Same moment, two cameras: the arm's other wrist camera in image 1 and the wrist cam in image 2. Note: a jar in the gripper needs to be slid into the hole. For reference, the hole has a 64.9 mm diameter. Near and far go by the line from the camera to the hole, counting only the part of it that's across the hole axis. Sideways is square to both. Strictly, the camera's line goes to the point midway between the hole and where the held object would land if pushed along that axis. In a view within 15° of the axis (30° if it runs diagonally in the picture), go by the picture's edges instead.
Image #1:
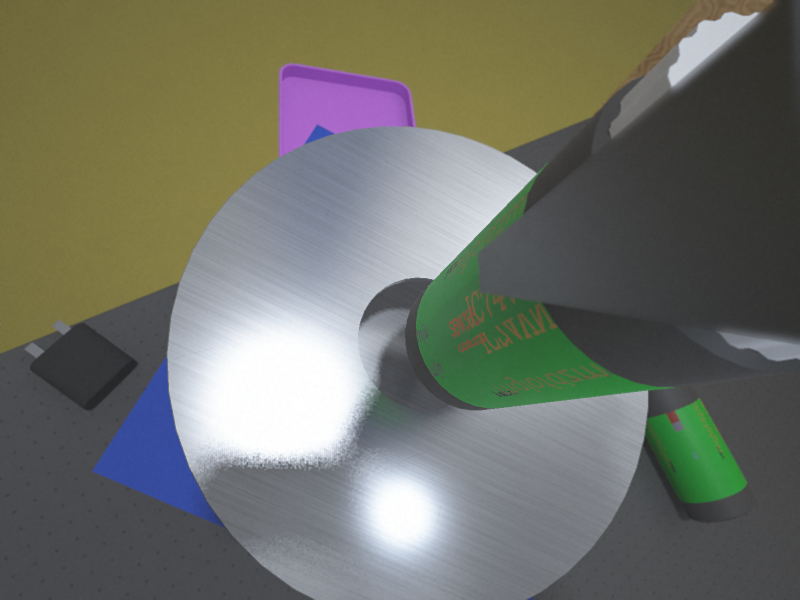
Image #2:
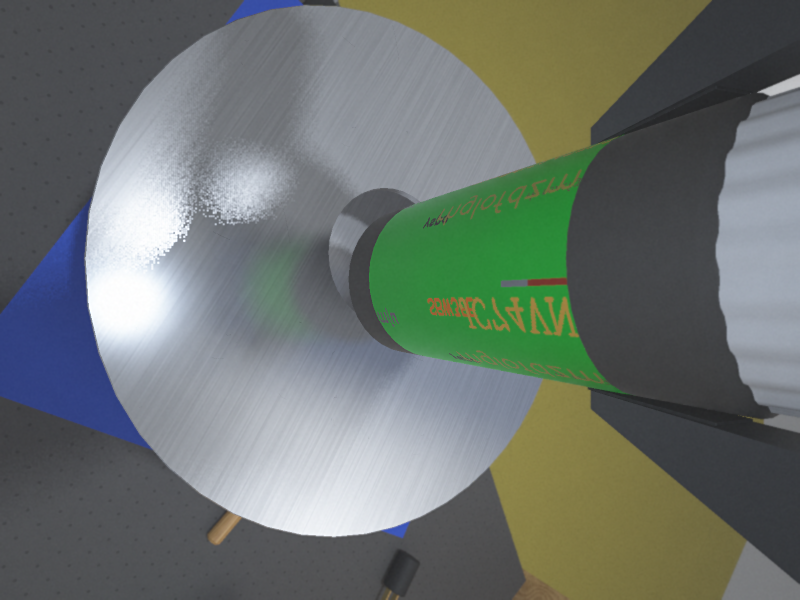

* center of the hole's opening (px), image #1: x=424, y=341
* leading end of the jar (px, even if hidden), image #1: x=469, y=340
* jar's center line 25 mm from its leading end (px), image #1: x=495, y=327
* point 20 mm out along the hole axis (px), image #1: x=438, y=331
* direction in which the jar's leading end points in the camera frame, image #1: [-0.25, 0.28, 0.93]
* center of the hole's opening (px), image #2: x=392, y=257
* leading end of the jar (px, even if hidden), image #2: x=410, y=281
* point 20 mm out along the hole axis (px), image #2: x=416, y=253
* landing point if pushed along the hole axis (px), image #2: x=382, y=283
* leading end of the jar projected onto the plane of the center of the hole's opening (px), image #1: x=450, y=350
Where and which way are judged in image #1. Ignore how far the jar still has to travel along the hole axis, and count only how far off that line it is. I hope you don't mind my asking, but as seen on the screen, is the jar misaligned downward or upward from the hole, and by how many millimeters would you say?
Downward, 10.2 mm
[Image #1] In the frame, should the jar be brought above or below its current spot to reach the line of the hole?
Above
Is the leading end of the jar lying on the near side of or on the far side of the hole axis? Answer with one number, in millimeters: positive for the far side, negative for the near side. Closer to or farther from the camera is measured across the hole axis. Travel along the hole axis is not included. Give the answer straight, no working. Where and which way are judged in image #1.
9.1
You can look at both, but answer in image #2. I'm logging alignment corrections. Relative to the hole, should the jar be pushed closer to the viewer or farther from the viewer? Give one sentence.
It should be pushed farther from the viewer.
